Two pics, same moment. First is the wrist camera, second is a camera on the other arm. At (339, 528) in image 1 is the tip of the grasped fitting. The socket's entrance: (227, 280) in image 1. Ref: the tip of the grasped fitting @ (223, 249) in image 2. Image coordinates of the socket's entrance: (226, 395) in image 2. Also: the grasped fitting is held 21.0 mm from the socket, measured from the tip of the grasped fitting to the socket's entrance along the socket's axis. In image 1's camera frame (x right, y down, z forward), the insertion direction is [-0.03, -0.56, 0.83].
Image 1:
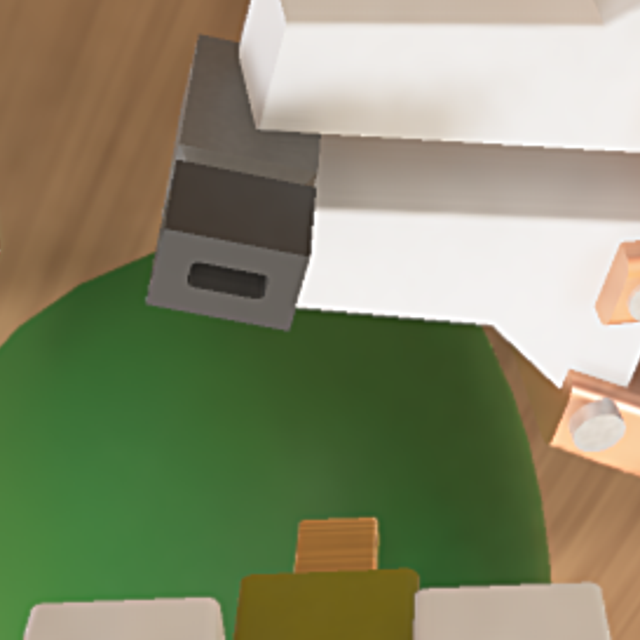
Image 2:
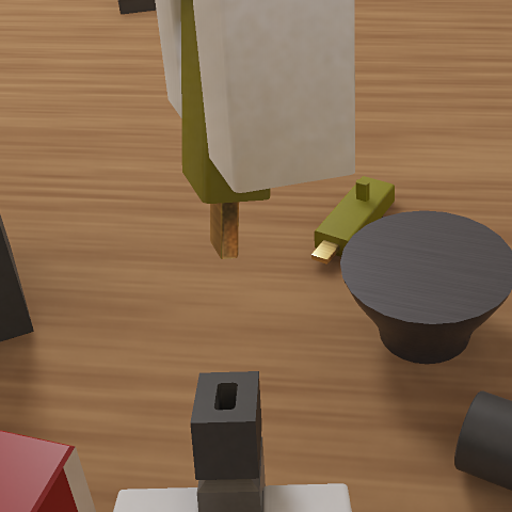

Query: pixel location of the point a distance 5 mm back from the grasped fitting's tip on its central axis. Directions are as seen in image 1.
(334, 593)
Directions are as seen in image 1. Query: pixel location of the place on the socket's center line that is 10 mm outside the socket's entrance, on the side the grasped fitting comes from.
(213, 388)
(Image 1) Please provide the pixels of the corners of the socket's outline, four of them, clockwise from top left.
(191, 260), (270, 275), (263, 300), (185, 285)
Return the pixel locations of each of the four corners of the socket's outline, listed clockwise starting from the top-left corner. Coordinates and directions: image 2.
(217, 383), (237, 382), (235, 409), (213, 410)
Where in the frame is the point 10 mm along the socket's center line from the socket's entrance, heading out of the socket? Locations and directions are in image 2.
(220, 314)
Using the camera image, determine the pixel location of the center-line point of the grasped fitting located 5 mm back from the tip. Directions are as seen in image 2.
(224, 197)
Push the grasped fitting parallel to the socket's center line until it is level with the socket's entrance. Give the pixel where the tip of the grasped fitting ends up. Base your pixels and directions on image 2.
(237, 440)
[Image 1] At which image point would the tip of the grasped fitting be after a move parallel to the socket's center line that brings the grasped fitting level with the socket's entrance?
(352, 285)
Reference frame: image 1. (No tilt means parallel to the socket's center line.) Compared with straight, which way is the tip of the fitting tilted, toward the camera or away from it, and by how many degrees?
Away from the camera, 4°
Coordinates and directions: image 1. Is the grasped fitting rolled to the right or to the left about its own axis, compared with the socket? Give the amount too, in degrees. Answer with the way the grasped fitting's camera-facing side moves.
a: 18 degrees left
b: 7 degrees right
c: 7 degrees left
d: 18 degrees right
a
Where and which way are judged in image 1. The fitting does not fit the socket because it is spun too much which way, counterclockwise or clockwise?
counterclockwise
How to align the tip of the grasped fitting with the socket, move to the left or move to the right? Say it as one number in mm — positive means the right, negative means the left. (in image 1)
-8.3
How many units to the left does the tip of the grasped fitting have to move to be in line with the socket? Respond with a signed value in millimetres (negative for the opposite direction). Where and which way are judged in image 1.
8.3
